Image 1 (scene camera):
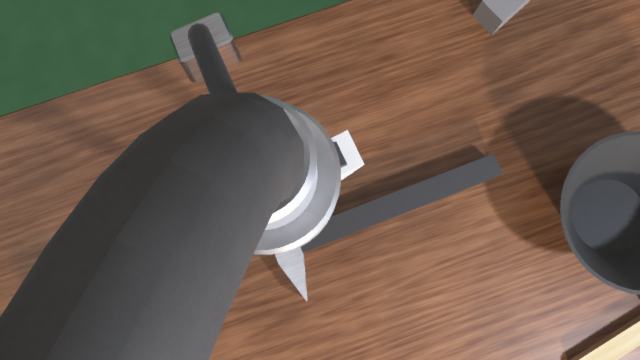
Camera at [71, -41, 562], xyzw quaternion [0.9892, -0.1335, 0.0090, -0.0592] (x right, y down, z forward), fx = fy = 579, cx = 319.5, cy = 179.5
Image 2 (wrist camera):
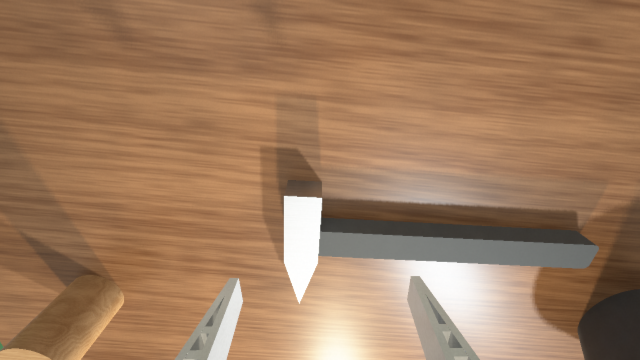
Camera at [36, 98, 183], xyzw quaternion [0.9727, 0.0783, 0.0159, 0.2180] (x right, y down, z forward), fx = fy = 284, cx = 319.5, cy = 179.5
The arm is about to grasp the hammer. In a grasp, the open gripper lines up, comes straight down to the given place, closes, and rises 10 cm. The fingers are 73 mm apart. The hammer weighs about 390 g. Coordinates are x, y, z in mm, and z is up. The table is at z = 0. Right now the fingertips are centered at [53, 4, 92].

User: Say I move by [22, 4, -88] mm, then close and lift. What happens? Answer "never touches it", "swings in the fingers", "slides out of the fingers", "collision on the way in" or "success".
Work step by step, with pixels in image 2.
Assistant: Open fingertips: [302, 193] and [405, 192]
Their height above the table: 5 mm
Way in: a finger hits the hammer at [294, 198].
Answer: collision on the way in
